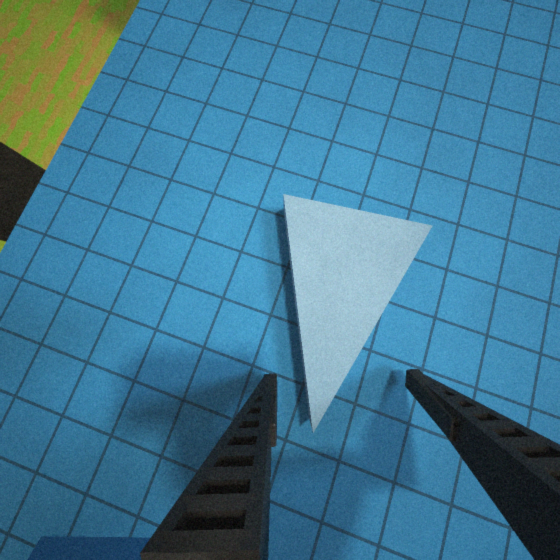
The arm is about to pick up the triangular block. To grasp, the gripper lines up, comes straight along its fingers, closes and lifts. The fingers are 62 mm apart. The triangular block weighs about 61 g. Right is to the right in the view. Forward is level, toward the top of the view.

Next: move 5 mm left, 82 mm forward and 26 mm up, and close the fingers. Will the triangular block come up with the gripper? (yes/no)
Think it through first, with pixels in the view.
Open fingertips: (264, 198) and (407, 192)
Their height above the table: 34 mm
Way in: clear.
Between the pads: nothing. They close 18 mm short of it.
Answer: no

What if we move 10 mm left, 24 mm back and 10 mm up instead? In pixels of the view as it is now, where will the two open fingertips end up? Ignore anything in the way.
(253, 446) and (398, 442)
